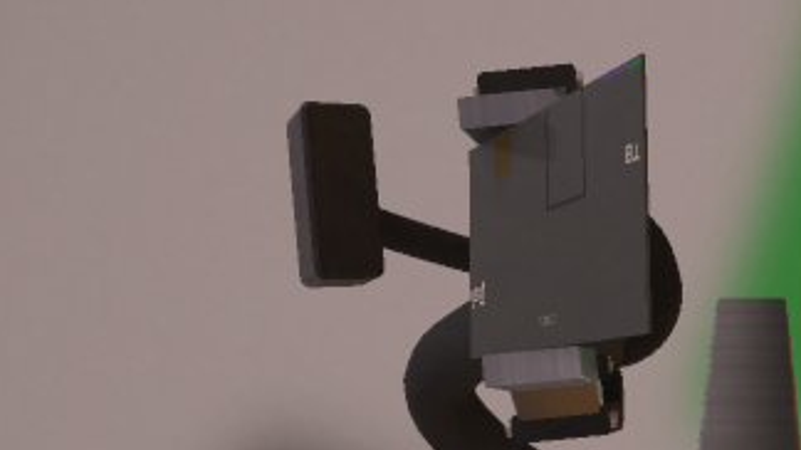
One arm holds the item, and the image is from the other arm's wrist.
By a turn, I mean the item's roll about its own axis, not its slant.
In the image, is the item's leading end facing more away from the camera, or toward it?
Toward
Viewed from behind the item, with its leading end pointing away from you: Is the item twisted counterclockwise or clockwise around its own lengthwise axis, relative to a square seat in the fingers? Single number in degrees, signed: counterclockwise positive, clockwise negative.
5
